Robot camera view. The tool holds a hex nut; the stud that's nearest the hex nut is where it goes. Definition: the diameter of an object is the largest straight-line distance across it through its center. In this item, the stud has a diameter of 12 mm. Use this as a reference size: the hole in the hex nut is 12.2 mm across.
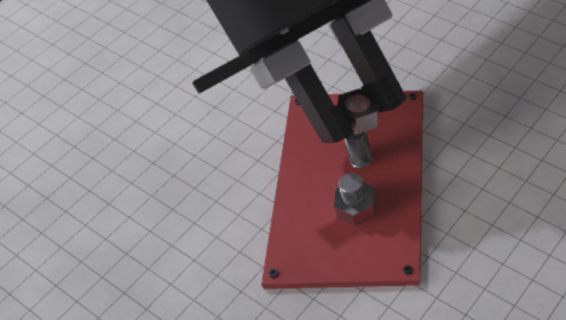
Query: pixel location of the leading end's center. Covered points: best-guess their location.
[358, 119]
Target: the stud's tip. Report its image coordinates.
[354, 131]
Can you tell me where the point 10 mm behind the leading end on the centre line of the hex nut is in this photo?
[357, 103]
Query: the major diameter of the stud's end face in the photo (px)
23 px
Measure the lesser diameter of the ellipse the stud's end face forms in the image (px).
17 px
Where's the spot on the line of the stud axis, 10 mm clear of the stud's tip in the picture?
[351, 118]
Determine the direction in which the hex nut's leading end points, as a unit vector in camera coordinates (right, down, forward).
[-0.03, 0.64, 0.77]
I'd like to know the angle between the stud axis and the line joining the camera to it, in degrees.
42 deg
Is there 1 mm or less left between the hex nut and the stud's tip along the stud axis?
No
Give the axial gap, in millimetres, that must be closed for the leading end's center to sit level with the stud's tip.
9.0 mm
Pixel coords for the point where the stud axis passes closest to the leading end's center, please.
[352, 119]
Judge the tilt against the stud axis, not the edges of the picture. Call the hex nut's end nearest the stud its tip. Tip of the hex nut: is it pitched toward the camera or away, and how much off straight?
Toward, 4°
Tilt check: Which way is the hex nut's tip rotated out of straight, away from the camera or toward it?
The tip is rotated 4° toward the camera.
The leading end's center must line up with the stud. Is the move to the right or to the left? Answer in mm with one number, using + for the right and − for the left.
-3.1
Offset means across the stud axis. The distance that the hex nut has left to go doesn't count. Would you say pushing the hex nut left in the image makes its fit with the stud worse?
No
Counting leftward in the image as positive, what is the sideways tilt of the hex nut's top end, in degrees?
-7°
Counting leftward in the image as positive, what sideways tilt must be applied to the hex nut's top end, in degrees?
7°
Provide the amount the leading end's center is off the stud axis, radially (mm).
3.1 mm
